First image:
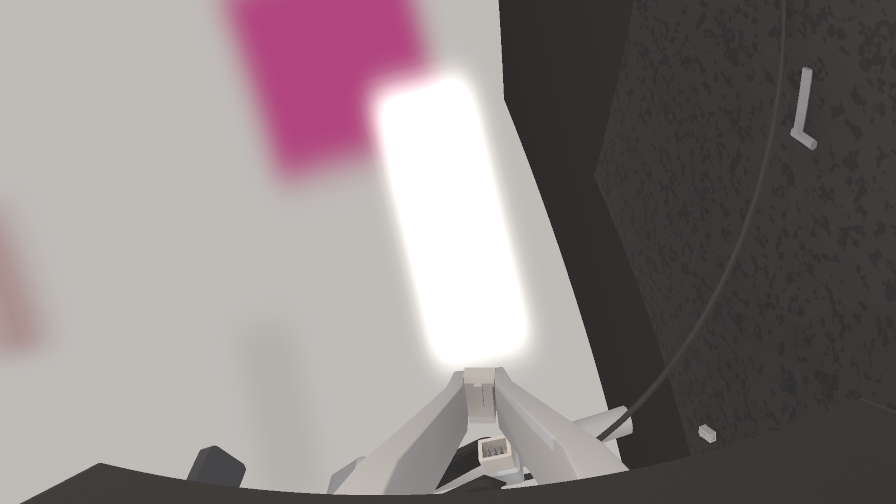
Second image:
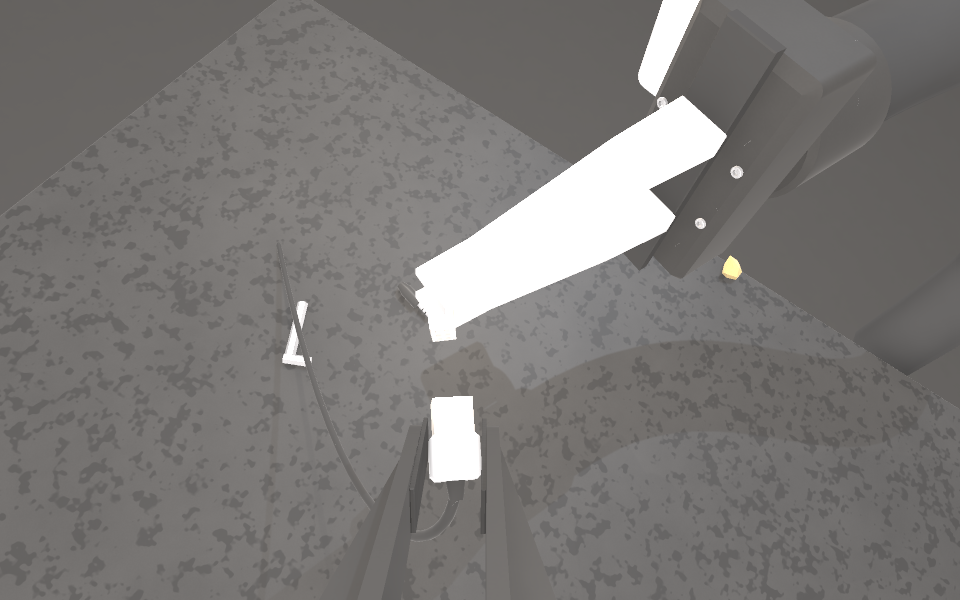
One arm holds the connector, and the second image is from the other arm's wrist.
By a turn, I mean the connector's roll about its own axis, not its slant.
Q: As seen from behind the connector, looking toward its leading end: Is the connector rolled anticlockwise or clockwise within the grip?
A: Clockwise
